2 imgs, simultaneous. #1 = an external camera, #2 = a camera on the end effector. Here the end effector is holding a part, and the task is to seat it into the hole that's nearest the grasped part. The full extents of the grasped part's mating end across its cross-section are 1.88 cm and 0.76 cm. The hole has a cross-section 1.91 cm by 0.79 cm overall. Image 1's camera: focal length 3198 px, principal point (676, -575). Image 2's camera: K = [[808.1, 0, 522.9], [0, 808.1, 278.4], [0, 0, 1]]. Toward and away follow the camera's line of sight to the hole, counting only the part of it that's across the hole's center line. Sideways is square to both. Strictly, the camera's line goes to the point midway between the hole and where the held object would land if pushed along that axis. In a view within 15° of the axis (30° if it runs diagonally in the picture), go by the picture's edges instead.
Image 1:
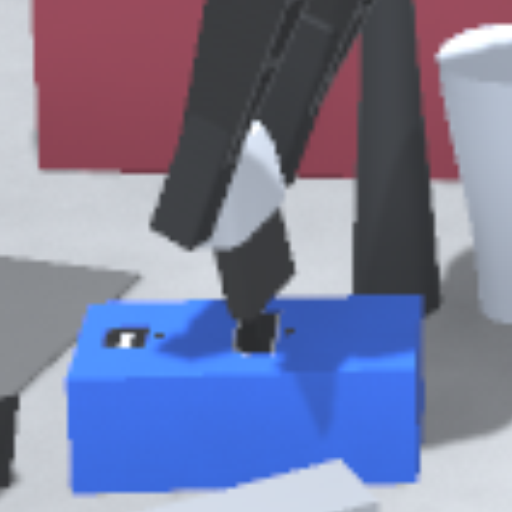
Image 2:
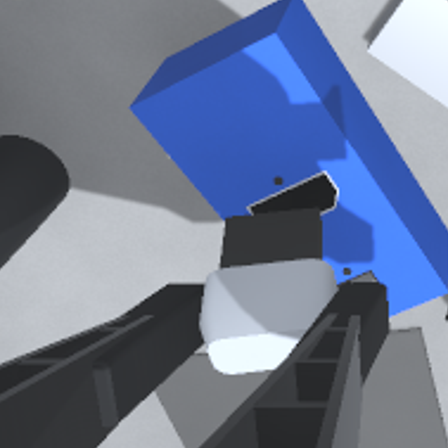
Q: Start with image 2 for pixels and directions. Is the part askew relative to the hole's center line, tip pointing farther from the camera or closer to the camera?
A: Closer

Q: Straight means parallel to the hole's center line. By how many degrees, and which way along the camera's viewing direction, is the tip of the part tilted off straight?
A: 5° toward the camera

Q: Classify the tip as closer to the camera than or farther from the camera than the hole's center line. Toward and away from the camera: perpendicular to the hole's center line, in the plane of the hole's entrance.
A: Farther

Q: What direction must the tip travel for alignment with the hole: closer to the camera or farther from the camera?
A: Closer

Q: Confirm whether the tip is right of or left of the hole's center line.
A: Left

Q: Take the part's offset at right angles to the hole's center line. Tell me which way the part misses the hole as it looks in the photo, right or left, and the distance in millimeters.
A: Left, 2.7 millimeters

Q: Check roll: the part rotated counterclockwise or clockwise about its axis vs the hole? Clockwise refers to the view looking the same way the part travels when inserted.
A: Clockwise

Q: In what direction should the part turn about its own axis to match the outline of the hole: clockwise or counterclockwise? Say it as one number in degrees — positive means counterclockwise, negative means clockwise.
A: 24

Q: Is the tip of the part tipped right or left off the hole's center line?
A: Left
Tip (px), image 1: (259, 297)
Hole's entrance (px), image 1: (256, 333)
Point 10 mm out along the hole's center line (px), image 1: (254, 288)
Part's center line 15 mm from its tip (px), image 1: (243, 231)
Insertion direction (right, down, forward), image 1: [0.01, 0.98, 0.18]
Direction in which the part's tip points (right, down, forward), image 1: [0.19, 0.96, 0.22]
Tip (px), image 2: (276, 225)
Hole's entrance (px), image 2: (297, 204)
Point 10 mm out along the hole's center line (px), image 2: (289, 230)
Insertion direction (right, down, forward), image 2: [-0.06, -0.60, 0.79]
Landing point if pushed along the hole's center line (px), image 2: (281, 208)
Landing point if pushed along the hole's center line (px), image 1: (260, 325)
